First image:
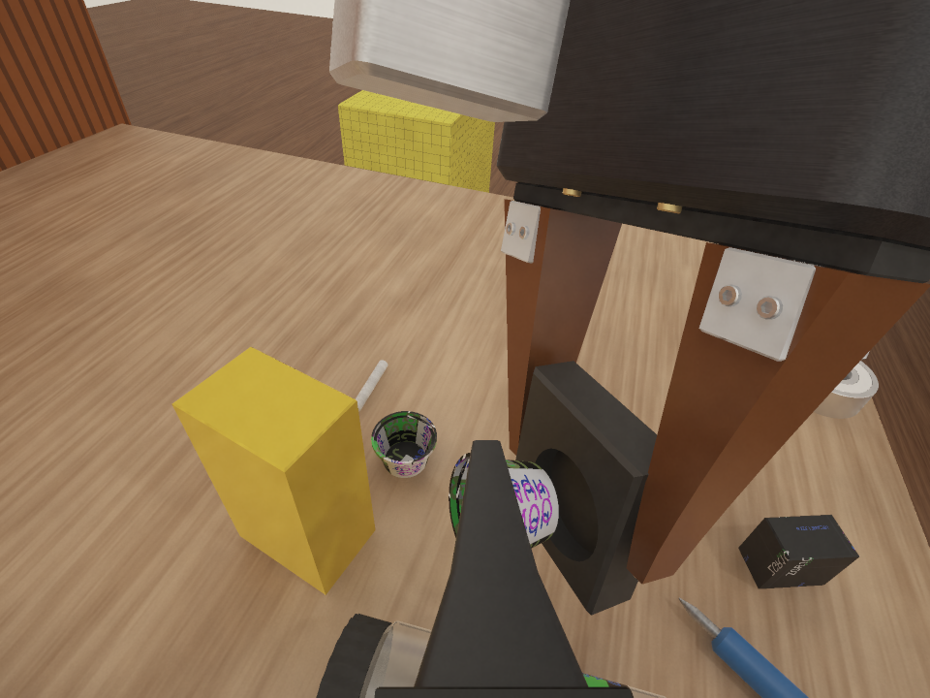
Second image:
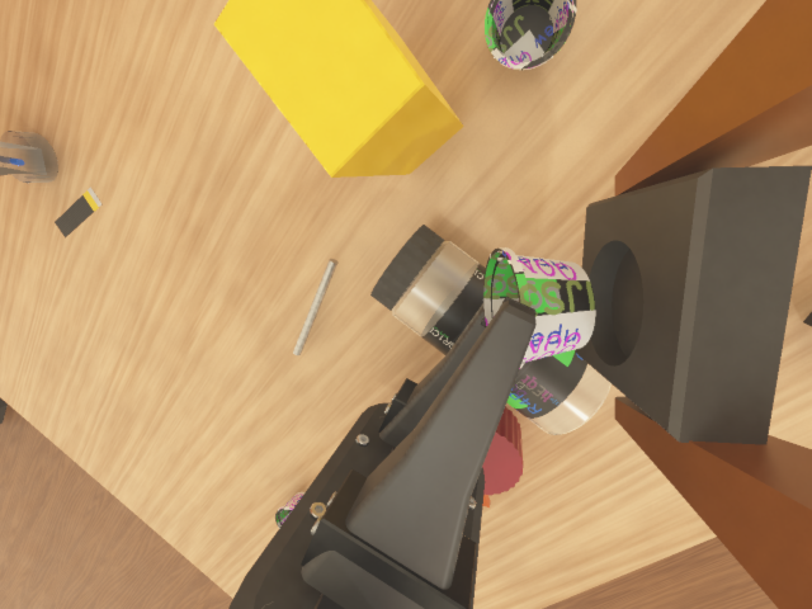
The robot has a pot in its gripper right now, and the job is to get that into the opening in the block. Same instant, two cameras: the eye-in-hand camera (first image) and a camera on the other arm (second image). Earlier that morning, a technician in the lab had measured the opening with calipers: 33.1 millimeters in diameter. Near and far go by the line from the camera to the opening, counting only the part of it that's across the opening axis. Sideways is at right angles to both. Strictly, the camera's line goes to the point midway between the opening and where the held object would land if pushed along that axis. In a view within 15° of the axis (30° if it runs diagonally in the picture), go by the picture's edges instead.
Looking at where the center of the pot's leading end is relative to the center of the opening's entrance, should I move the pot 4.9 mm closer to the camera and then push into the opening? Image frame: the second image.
Not yet. That move goes the wrong way. Swing the pot's back end 5° up in the image and 9° farther from the camera, pivoting on its leading end. Shift the pot 4.9 mm farther from the camera. Then guide it straight in.
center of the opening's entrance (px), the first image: [562, 503]
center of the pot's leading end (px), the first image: [532, 501]
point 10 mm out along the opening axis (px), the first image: [533, 512]
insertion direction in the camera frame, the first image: [0.91, -0.12, 0.40]
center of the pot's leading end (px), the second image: [570, 305]
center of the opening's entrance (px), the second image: [610, 303]
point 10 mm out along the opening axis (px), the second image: [570, 302]
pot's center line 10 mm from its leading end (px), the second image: [532, 307]
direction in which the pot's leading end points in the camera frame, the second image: [1.00, -0.06, 0.02]
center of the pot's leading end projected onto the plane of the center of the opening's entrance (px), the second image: [618, 306]
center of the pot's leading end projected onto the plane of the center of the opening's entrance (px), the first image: [565, 491]
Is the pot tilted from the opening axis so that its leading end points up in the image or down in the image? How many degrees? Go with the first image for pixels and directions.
3° down
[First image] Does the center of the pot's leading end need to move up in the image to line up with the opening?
no
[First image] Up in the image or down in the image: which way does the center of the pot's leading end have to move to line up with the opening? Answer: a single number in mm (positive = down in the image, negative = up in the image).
3.0
